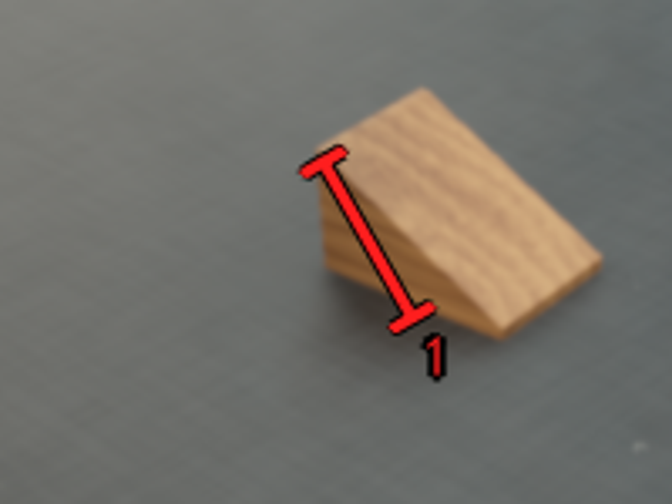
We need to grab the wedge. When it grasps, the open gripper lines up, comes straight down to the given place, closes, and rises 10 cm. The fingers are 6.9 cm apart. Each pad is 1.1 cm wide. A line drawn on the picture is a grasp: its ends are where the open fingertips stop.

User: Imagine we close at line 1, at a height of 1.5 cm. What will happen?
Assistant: It slips out as the fingers close.
